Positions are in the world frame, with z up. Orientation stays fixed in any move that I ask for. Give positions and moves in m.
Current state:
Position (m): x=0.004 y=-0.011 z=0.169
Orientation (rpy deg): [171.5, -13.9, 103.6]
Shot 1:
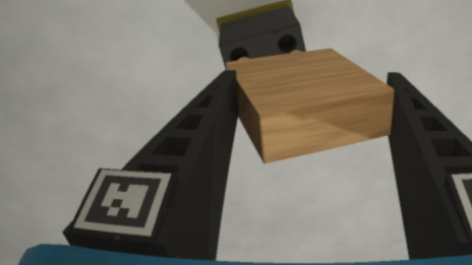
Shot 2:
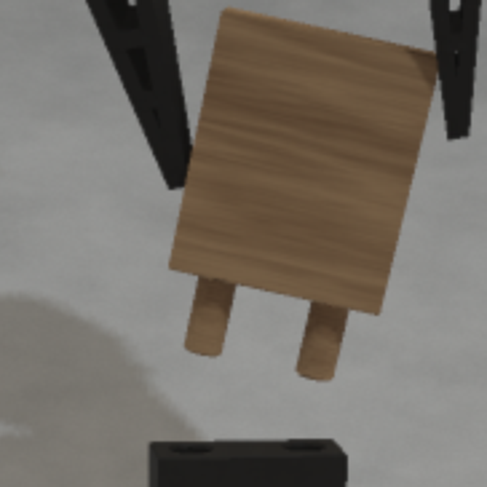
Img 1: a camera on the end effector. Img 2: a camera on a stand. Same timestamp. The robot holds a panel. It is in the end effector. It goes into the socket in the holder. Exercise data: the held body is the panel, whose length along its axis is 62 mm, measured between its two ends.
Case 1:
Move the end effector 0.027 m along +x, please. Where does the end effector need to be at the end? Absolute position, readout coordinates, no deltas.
x=0.031 y=-0.011 z=0.169
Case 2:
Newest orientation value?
[171.5, -13.9, 103.6]
